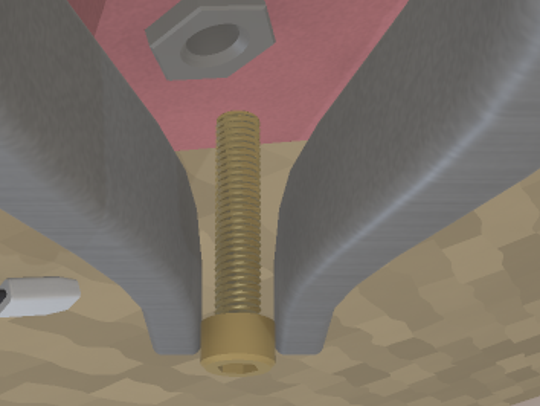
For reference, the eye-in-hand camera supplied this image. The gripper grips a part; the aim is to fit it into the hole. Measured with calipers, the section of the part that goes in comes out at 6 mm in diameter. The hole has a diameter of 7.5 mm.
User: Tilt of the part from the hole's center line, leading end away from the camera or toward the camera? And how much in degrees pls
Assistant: away, 3°

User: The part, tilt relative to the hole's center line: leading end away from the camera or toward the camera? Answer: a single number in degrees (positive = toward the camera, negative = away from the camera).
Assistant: -3

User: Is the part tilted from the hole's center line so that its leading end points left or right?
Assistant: right

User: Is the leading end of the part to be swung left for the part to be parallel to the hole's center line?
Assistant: yes

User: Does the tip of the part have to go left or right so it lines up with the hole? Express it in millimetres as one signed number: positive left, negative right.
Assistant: 0

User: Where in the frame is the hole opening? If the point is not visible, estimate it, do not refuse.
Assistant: [215, 46]

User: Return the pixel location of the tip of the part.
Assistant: [237, 120]

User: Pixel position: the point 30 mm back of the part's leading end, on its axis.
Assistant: [237, 337]

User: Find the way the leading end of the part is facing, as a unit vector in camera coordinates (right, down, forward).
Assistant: [0.00, -0.96, 0.29]

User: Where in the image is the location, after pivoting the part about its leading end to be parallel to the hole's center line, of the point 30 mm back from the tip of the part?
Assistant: [302, 330]

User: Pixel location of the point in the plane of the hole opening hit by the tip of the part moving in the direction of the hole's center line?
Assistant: [215, 46]
